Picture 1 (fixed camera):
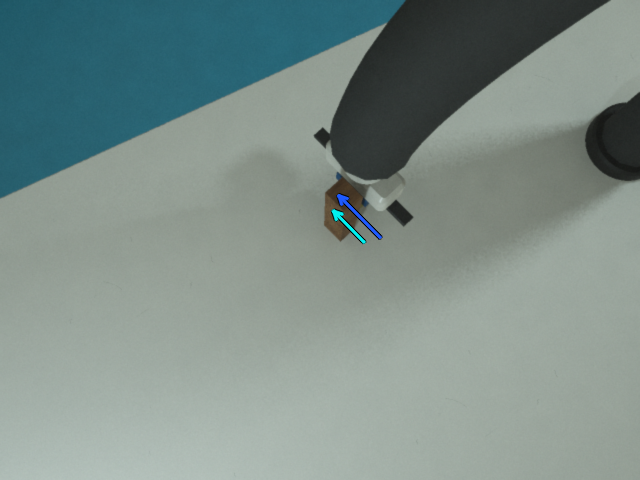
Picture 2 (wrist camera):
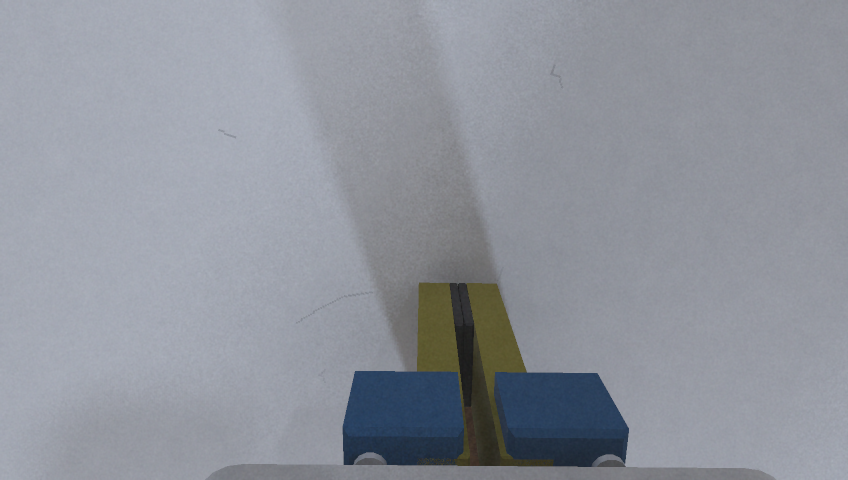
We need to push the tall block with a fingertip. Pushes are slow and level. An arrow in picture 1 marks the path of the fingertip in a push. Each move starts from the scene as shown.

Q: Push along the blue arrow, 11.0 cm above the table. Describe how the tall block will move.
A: It starts to tip over.

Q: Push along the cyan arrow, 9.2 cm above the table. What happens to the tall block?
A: It starts to tip over.

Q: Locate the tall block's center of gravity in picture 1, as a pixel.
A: (341, 212)
